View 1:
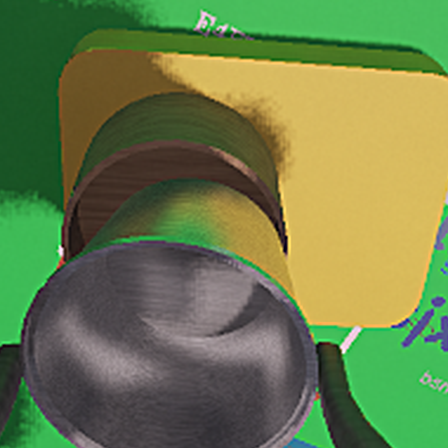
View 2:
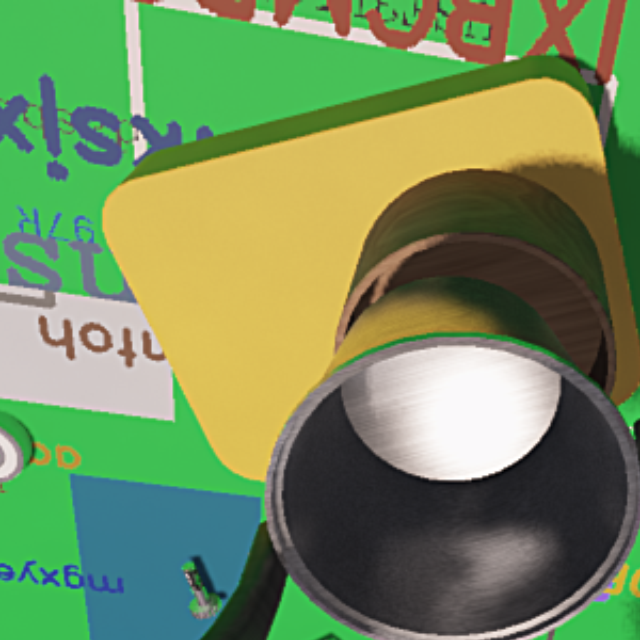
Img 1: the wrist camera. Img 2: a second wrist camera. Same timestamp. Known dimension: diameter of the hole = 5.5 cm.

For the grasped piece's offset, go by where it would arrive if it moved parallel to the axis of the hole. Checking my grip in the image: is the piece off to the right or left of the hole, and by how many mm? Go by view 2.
Left, 4.7 mm

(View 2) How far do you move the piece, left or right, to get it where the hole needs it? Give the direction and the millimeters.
4.7 mm right

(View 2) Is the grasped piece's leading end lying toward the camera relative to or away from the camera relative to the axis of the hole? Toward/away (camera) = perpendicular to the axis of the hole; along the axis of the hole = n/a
away

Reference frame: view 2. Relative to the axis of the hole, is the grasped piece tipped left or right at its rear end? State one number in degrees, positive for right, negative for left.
4

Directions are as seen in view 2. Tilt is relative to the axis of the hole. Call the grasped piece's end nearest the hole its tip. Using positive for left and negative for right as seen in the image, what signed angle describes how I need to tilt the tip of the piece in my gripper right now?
-4°

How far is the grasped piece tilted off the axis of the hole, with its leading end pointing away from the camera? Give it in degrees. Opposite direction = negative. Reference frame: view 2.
3

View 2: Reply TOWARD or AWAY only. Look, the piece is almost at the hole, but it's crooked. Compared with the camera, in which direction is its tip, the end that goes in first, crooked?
AWAY
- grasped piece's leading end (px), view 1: [193, 263]
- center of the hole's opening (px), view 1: [175, 250]
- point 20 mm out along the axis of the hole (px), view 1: [171, 289]
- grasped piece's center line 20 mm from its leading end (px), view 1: [183, 306]
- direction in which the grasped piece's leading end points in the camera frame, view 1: [0.07, -0.61, 0.79]
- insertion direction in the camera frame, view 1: [-0.02, -0.59, 0.80]
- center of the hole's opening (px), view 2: [476, 368]
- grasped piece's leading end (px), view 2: [451, 385]
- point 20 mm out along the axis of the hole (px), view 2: [472, 419]
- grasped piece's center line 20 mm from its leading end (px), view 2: [454, 433]
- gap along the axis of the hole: 5.7 mm
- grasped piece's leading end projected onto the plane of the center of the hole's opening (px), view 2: [453, 371]
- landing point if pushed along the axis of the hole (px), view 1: [193, 253]

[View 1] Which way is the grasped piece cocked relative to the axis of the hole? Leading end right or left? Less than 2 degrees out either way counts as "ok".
right

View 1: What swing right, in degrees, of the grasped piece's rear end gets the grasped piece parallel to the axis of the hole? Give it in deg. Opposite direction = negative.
5

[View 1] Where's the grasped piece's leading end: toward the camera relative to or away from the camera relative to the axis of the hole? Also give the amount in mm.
away, 0.4 mm
